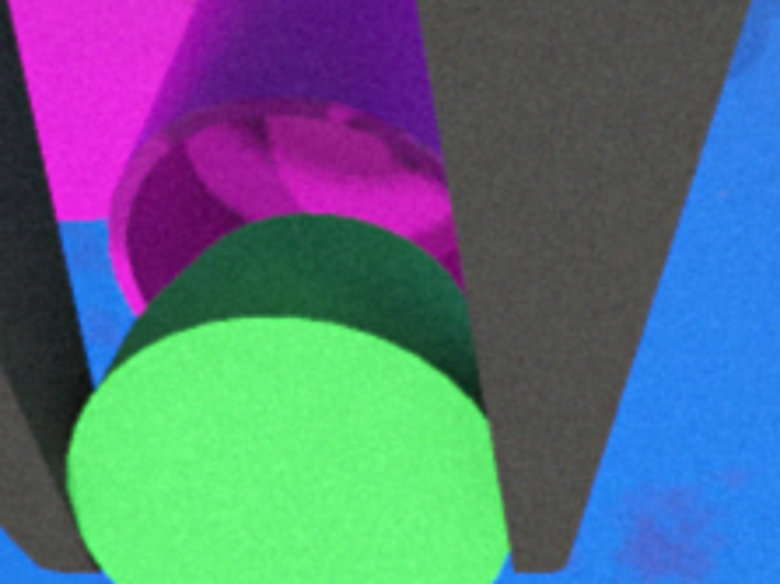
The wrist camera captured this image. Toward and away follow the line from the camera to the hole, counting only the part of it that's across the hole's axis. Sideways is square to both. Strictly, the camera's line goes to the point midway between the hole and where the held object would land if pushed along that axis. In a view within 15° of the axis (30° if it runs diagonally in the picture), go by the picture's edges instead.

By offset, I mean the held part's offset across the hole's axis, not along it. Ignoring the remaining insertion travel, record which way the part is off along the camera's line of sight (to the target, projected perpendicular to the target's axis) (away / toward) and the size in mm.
Toward, 3.1 mm
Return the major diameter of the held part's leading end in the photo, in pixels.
310
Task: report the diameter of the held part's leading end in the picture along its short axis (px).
250
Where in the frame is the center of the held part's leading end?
(327, 346)
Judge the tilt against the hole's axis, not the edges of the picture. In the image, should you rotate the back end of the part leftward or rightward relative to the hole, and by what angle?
Leftward, 2°
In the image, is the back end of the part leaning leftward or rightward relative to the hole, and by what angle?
Rightward, 2°
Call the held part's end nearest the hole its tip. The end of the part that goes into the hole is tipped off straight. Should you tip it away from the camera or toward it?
toward
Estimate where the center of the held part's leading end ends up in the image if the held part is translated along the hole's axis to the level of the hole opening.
(351, 255)
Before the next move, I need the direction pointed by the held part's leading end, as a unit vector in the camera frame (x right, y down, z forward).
[-0.07, -0.63, 0.78]
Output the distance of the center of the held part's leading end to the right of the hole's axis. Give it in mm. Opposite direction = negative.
3.3
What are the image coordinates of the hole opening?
(308, 271)
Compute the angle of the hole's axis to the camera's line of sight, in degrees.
38
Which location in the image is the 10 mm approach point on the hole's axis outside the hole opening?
(289, 338)
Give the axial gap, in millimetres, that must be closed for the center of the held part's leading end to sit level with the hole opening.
13.2 mm
